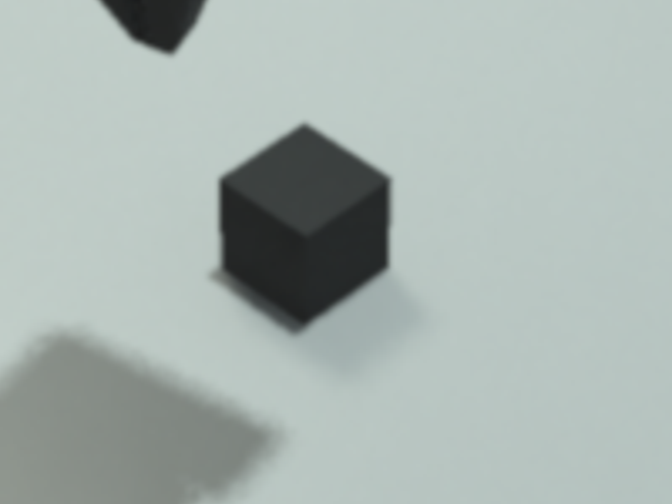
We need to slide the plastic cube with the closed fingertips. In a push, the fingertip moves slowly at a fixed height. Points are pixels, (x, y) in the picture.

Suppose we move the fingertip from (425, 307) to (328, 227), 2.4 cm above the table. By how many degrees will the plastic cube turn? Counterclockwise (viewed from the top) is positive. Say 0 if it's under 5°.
0

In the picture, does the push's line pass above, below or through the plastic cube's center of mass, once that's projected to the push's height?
Through it

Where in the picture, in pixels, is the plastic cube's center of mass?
(304, 223)

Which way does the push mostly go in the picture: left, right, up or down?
left
